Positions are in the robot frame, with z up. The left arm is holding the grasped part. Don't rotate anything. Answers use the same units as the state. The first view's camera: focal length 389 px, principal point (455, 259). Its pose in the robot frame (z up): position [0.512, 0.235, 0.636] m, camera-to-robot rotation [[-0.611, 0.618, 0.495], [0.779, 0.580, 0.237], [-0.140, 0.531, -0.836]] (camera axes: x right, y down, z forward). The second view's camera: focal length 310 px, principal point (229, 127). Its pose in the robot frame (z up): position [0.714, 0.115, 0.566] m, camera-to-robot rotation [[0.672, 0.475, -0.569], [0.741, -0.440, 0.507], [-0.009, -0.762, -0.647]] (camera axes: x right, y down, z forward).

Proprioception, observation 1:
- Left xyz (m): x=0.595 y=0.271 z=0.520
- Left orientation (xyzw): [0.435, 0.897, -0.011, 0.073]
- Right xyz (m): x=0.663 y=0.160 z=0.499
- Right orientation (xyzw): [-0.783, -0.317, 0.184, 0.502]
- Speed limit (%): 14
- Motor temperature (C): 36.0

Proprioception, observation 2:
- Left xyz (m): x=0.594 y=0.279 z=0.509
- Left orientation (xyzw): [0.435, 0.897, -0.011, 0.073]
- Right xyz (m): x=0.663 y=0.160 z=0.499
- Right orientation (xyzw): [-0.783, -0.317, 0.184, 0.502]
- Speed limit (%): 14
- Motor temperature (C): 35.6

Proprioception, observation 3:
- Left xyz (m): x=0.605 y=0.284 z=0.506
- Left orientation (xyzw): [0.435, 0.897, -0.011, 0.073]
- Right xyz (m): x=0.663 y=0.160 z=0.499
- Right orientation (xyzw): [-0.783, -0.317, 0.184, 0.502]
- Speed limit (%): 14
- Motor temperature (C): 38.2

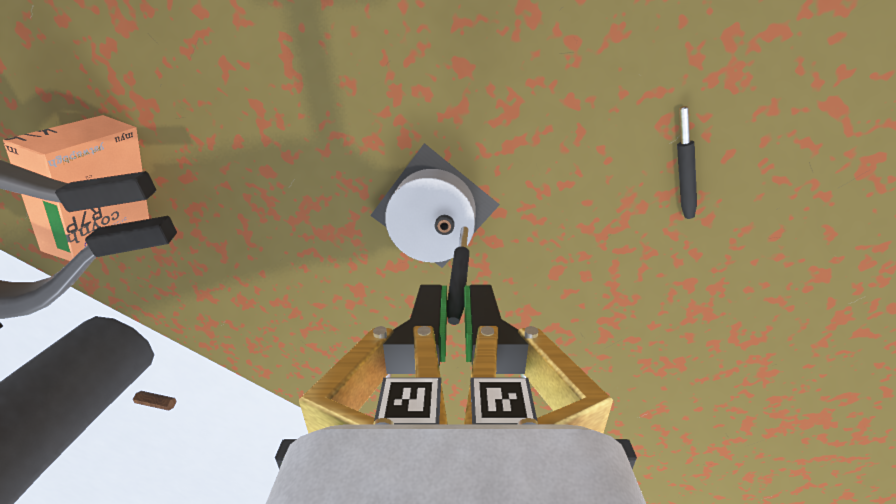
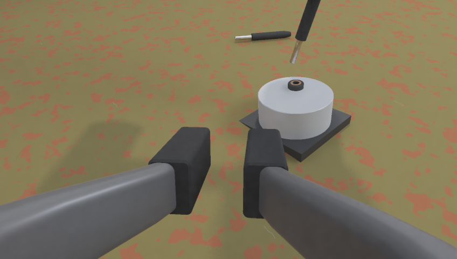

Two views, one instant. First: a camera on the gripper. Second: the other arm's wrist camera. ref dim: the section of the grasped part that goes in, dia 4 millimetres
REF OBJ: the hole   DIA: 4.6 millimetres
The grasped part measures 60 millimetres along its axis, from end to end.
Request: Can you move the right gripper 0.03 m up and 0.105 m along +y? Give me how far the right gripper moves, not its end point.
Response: x=0.000 y=0.105 z=0.030
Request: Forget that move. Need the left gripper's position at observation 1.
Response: x=0.595 y=0.271 z=0.520
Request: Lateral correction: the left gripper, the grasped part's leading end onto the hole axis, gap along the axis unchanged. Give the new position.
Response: x=0.614 y=0.277 z=0.507
